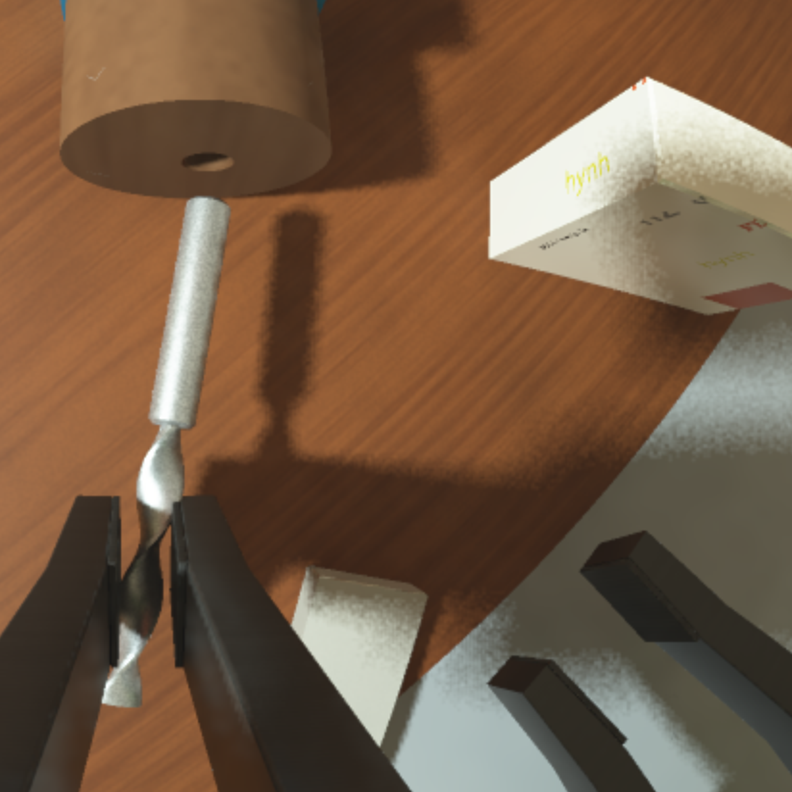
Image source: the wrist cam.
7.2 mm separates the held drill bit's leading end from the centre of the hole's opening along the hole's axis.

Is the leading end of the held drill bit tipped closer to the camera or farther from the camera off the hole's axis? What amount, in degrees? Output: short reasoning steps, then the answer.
If it were straight, the held drill bit would be seen about 73° from end-on
It's seen about 69° from end-on
Its back end leans 73 - 69 = 4° closer to the camera, so its leading end points farther from the camera
Final answer: 4 degrees farther

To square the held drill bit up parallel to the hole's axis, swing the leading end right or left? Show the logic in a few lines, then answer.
Leading end at (209, 202)
50 mm back along its center line: (154, 519)
If it were straight, that would be at (211, 522)
The difference has a component of 56.5 px left
At about 6.59 px/mm, that's 56.5 / 6.59 = 8.6 mm
Its back end leans asin(8.6 / 50) = 10° that way, so its leading end points right
Final answer: left
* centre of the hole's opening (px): (207, 162)
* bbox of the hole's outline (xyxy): [184, 154, 230, 170]
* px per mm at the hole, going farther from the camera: 2.2
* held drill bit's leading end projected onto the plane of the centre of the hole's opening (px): (208, 160)
